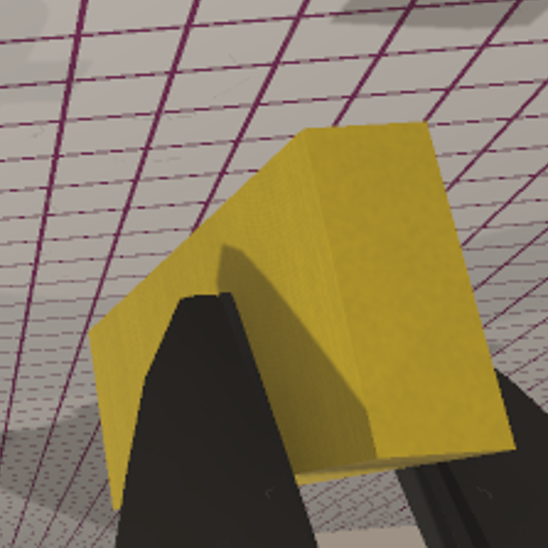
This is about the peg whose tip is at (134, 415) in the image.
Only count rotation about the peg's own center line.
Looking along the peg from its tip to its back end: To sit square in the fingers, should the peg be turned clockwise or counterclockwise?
Counterclockwise
